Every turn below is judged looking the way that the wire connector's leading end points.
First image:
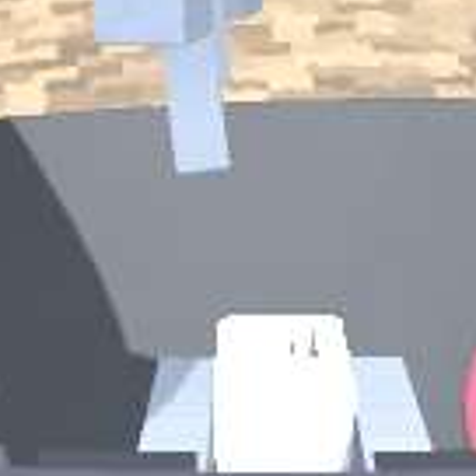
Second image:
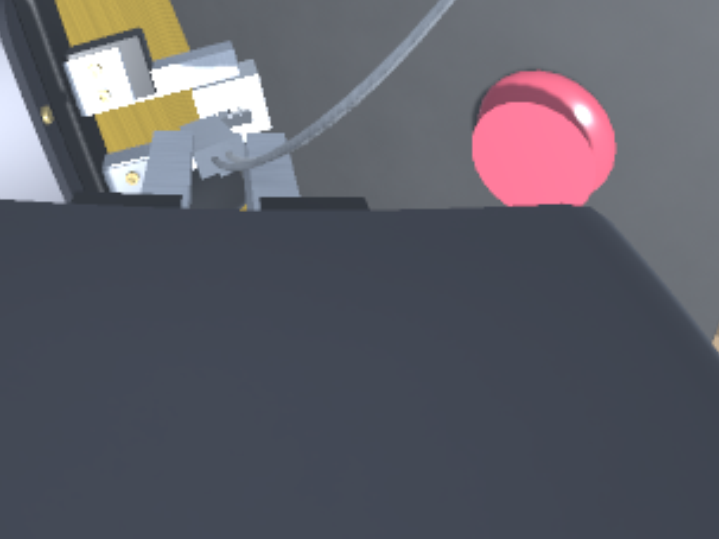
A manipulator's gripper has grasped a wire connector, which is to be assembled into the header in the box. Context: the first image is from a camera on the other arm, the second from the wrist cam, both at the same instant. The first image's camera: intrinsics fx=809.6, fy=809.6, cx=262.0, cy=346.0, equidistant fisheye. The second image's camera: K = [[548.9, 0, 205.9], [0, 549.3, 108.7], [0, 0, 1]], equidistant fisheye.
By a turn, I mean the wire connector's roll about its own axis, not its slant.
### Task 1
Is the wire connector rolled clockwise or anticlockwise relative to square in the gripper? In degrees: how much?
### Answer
19 degrees anticlockwise
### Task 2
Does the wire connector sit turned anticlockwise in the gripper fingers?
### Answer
yes
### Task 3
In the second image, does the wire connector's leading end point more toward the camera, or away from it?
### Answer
away
